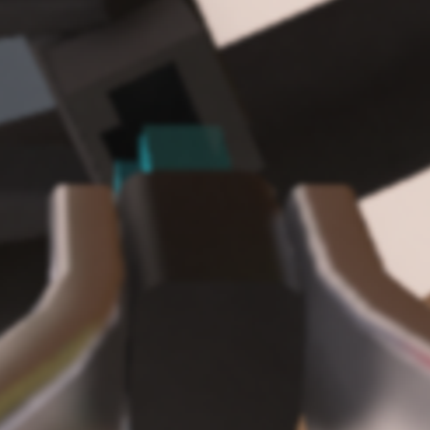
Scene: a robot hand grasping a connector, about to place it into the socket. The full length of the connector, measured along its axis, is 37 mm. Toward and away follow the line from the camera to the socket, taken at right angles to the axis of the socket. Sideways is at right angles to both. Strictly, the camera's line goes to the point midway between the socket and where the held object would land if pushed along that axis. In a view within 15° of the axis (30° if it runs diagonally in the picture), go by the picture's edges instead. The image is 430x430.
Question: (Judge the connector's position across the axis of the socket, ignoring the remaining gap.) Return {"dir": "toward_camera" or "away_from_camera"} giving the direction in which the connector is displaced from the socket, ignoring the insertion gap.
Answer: {"dir": "away_from_camera"}
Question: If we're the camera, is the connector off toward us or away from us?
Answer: away from us
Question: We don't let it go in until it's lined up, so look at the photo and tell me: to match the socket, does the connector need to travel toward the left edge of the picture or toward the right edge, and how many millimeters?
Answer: Toward the right edge, 1 mm
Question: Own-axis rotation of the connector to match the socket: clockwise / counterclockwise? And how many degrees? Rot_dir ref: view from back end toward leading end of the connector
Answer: Counterclockwise, 25°
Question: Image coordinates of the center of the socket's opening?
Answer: (165, 131)
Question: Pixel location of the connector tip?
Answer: (179, 188)
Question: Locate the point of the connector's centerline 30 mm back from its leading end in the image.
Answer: (208, 332)
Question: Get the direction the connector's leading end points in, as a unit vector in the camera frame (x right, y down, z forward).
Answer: [0.00, -0.40, 0.92]
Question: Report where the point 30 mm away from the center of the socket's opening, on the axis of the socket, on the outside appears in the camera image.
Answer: (223, 243)
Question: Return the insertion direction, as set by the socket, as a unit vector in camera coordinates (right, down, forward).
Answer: [-0.08, -0.37, 0.93]
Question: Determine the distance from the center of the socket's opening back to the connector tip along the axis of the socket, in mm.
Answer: 12 mm
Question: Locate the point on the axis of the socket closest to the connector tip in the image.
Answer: (186, 172)
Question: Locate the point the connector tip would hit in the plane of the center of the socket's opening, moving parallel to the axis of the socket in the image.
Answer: (158, 147)
